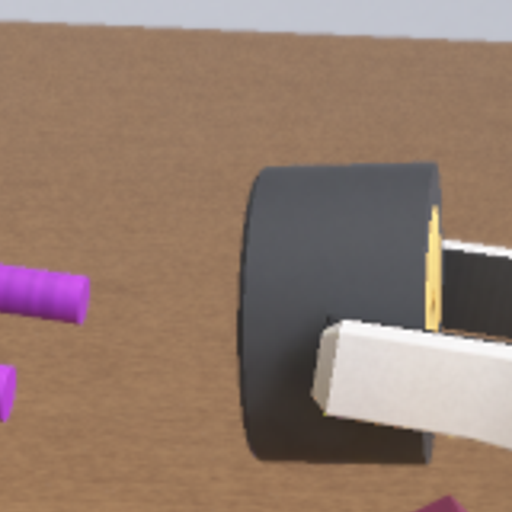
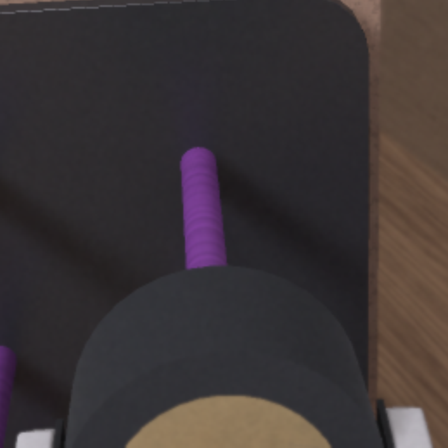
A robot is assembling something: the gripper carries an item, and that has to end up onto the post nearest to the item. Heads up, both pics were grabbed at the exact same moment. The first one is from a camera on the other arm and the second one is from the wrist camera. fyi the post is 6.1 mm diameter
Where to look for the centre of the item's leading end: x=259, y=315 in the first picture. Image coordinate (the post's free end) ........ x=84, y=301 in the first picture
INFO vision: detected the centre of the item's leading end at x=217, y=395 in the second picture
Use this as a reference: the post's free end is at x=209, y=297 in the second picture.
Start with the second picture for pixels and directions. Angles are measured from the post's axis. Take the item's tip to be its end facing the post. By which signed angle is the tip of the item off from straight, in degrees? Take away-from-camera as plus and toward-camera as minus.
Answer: +9°
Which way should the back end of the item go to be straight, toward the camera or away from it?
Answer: Away from the camera, by 9°.
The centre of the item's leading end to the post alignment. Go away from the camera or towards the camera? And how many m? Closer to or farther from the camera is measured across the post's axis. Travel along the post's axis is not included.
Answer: 0.0014 m away
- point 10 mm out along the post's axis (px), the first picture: x=162, y=312
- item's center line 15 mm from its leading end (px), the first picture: x=384, y=314
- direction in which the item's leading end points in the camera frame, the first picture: [-0.94, -0.03, 0.34]
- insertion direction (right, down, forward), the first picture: [-0.94, -0.17, 0.28]
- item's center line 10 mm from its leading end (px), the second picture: x=221, y=444
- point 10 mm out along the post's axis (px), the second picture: x=212, y=343
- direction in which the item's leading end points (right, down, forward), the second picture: [-0.05, -0.22, 0.98]
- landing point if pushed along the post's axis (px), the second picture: x=208, y=289
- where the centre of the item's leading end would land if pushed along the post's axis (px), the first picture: x=85, y=290
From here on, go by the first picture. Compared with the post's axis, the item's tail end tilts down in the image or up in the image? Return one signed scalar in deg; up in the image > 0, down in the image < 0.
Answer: 8
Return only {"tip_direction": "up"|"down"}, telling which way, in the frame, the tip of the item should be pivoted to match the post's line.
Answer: {"tip_direction": "up"}
